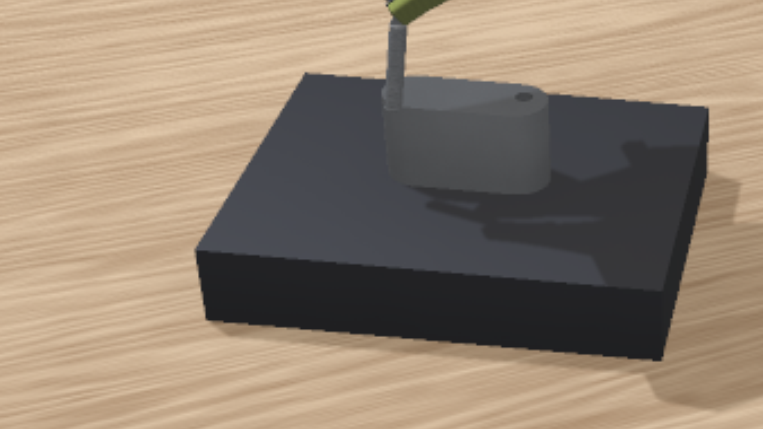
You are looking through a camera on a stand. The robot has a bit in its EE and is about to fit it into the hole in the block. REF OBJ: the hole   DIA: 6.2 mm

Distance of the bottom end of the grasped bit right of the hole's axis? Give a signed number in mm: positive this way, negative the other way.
-44
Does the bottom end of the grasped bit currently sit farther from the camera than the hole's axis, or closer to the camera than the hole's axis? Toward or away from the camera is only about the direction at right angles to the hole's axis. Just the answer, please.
closer
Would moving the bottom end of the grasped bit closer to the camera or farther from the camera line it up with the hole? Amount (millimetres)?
farther, 5 mm
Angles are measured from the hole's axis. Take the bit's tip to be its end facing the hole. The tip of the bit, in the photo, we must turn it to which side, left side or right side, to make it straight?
right
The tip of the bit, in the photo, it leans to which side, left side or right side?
left
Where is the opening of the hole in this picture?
(523, 96)
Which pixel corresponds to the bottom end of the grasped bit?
(393, 109)
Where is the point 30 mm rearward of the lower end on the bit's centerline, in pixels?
(398, 29)
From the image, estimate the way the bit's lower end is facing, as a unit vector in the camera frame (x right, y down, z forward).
[-0.17, 0.85, 0.50]
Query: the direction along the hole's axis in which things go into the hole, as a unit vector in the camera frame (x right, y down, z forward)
[-0.06, 0.82, 0.57]
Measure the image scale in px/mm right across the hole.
2.9
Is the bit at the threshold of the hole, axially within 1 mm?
yes
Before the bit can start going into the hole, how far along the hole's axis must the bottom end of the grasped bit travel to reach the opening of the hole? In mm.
0 mm
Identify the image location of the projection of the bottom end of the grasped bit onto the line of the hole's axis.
(523, 95)
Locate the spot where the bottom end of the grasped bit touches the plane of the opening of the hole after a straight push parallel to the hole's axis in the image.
(393, 110)
